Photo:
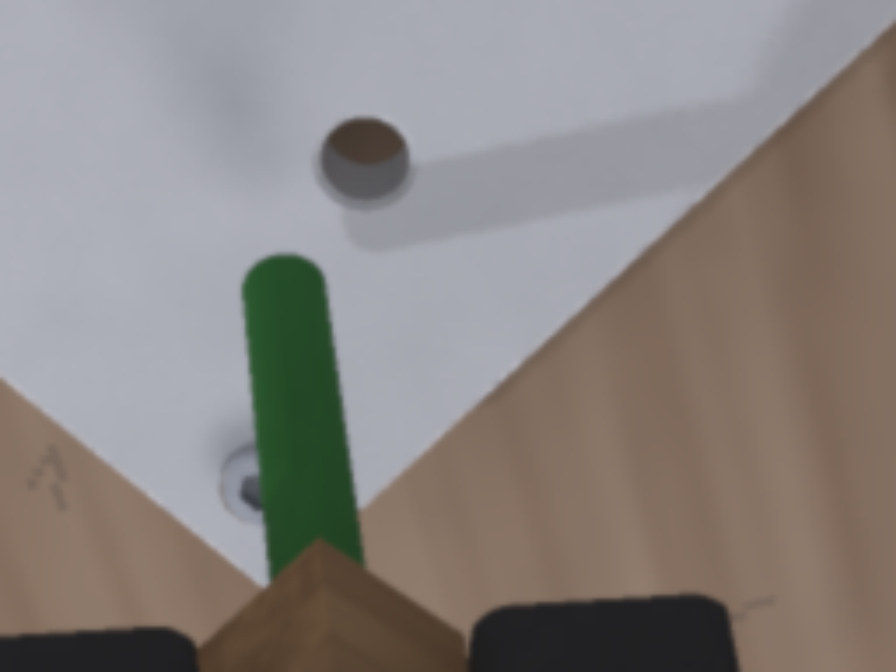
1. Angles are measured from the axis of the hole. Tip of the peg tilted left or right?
Left

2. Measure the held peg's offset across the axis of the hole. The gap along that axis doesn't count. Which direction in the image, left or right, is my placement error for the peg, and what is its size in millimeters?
Left, 3.6 mm

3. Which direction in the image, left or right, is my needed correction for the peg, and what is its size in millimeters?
Right, 3.6 mm

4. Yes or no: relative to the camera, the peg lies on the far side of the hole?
Yes

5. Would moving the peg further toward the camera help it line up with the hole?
Yes

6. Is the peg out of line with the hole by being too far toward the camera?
No

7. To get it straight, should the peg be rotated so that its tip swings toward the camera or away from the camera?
Away from the camera
